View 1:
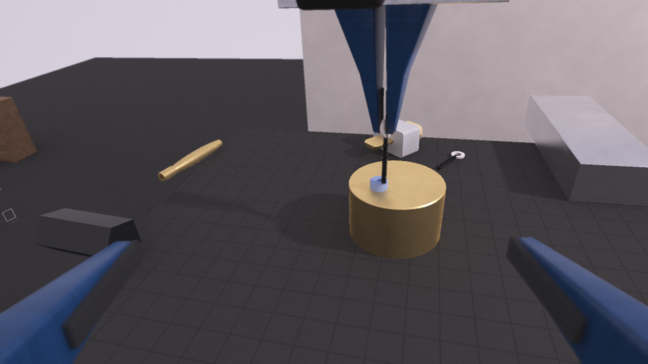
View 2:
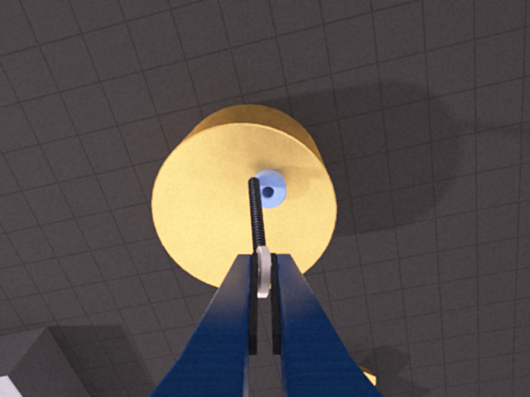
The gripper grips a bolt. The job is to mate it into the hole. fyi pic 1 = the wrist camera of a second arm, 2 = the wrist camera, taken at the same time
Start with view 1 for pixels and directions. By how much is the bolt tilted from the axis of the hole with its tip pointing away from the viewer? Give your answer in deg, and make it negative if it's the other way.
-20
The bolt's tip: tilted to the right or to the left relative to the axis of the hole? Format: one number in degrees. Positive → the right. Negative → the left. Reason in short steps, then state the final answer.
Tip at (383, 183)
30 mm back along its center line: (385, 139)
If it were straight, that would be at (385, 143)
The difference has a component of 0.5 px to the right
At about 1.55 px/mm, that's 0.5 / 1.55 = 0.3 mm
Its tail end leans asin(0.3 / 30) = 1° that way, so its tip points to the left
=> -1
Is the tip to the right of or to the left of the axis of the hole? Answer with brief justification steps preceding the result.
Tip at (383, 183), hole at (378, 179)
Gap along the axis ≈ 0.8 mm
Pushed straight in, it lands at (383, 184)
Its miss has a component of 4.8 px to the right
Scale that way ≈ 1.47 px/mm
Offset = 4.8 / 1.47 = 3.3 mm
=> right
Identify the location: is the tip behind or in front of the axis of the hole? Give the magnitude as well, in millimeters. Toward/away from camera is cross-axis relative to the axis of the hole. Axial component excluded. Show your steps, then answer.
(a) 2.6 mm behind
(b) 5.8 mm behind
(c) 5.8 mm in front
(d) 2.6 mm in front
View 1: tip at (383, 183), hole at (378, 179)
View 2: tip at (253, 181), hole at (268, 192)
Let g be the gap along the axis, d the offset away from view 1's camera, and s the offset to the right in view 1
s ≈ 3.3 mm
In view 1 it looks -2.2 mm out along the axis: 0.87 g + 0.5 d = -2.2
In view 2 it looks -3.7 mm out along the axis: 0.37 g + 0.87 d + 0.32 s = -3.7
Solving: g = 0.8 mm, d = -5.8 mm
=> c
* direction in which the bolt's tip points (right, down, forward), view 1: [-0.02, 0.98, 0.18]
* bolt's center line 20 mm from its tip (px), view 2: (257, 224)
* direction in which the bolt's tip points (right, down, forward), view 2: [-0.08, -0.67, 0.73]
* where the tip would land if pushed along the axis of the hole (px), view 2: (253, 180)
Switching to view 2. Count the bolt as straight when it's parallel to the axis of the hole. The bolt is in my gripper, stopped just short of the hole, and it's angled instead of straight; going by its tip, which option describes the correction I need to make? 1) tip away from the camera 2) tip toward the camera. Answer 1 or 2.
1
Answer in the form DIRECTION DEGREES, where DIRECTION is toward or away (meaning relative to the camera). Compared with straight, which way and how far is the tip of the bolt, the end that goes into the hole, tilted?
toward 19
